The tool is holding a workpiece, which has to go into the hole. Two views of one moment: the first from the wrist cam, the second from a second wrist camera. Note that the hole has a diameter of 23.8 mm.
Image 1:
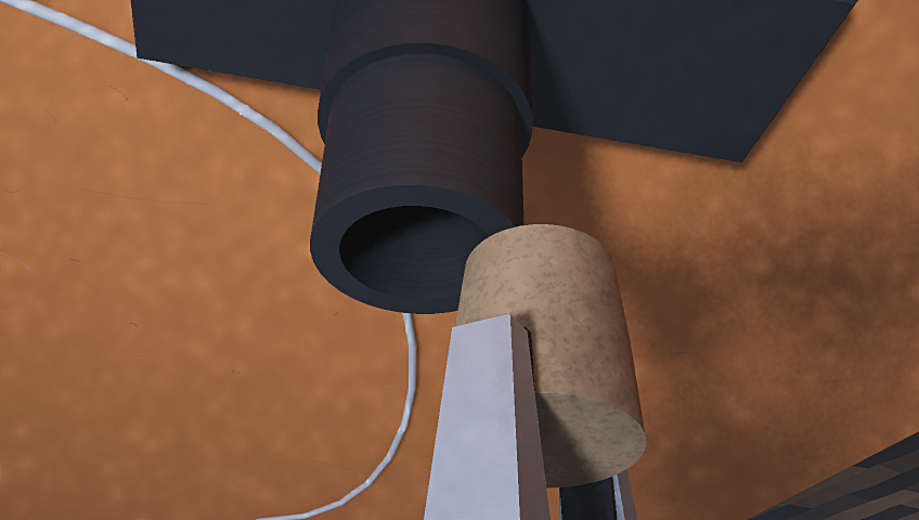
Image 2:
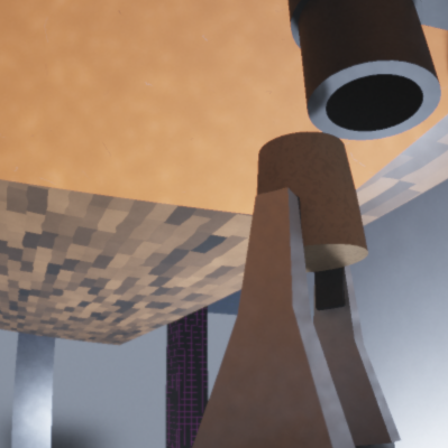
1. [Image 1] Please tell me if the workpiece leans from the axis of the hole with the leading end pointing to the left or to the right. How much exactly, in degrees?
right, 1 deg
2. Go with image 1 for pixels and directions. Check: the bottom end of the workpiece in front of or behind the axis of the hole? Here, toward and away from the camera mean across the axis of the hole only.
in front
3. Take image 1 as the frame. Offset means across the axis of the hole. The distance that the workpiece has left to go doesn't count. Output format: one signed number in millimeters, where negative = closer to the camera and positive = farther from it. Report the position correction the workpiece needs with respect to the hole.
7.4
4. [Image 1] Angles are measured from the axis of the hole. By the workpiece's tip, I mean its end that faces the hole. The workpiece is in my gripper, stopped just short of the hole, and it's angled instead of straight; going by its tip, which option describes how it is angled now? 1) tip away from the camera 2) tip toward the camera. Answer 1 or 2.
1
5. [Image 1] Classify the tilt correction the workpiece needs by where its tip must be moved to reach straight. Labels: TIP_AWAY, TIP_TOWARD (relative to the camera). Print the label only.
TIP_TOWARD
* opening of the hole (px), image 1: [417, 256]
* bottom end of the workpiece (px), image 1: [539, 273]
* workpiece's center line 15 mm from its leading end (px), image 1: [540, 365]
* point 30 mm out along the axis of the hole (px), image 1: [406, 439]
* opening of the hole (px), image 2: [375, 105]
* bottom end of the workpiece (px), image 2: [301, 152]
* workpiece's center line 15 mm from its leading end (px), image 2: [307, 212]
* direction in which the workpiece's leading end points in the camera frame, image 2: [-0.05, -0.90, 0.44]
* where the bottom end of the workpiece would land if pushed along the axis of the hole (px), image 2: [299, 123]
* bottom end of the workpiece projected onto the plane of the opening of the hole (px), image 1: [537, 226]
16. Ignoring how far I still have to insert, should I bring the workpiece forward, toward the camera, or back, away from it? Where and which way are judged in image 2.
I should bring it forward.
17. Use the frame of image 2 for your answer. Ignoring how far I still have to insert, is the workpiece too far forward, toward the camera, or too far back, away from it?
It's too far back.
